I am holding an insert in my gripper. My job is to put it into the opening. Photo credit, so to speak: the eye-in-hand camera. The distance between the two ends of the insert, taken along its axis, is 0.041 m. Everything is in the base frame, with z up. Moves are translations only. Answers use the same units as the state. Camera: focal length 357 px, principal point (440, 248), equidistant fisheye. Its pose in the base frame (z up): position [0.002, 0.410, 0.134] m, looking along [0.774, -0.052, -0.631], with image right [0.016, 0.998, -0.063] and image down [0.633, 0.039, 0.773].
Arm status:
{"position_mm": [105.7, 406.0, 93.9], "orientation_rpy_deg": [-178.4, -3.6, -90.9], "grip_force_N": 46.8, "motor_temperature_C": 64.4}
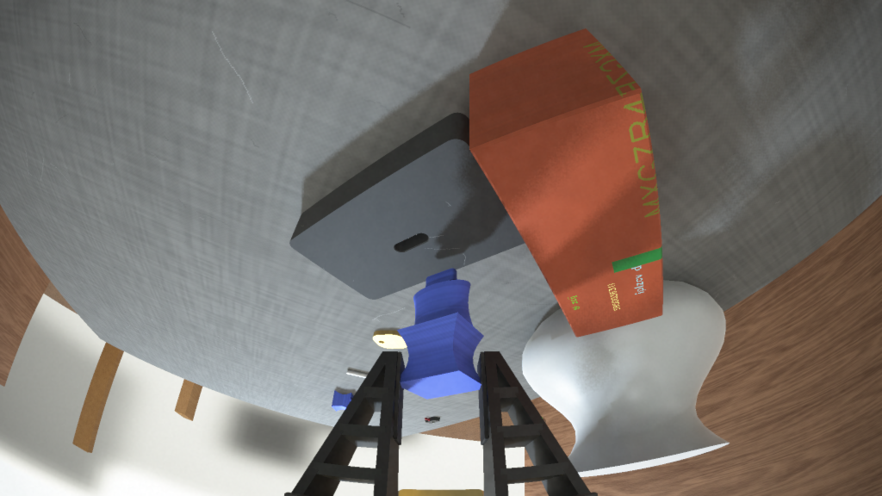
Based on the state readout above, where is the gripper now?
[105.7, 406.0, 93.9]

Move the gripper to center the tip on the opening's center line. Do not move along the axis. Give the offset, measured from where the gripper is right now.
[-10.9, -10.3, 0.0]
